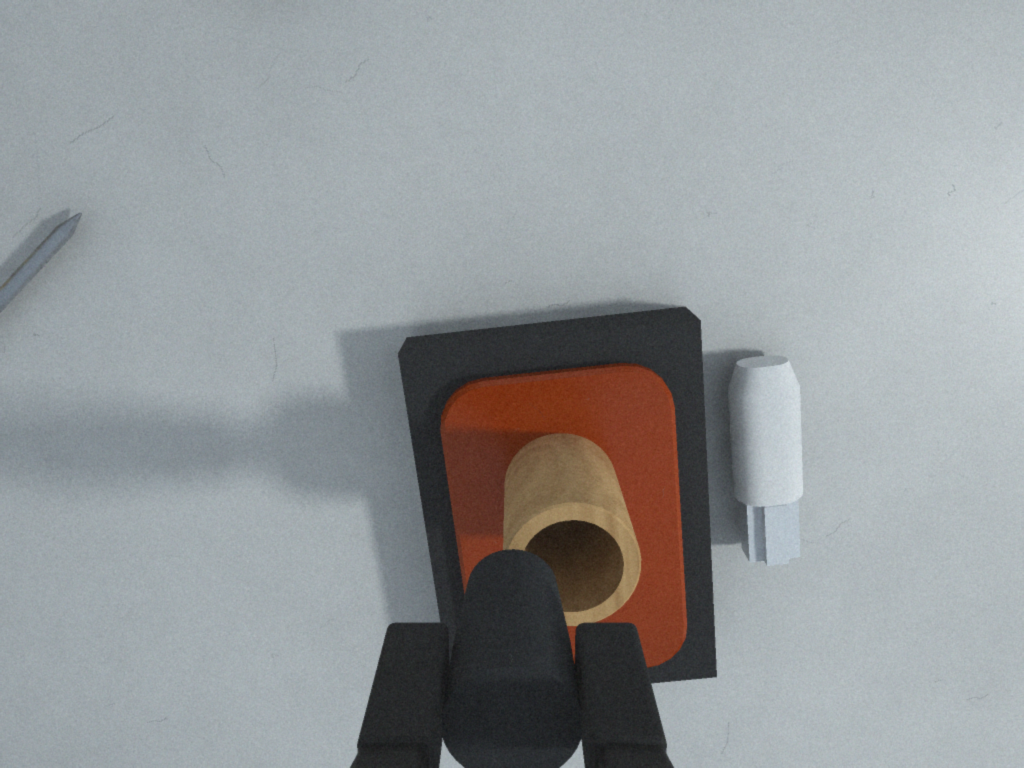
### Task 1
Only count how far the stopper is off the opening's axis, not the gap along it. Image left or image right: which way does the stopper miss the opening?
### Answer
Image left

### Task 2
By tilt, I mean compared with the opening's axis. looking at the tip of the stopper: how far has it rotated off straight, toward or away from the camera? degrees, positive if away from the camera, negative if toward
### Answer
-2.0°

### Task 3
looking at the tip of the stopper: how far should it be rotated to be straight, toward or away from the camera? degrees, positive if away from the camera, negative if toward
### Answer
+2.0°

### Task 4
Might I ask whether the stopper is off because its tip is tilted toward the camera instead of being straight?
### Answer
Yes
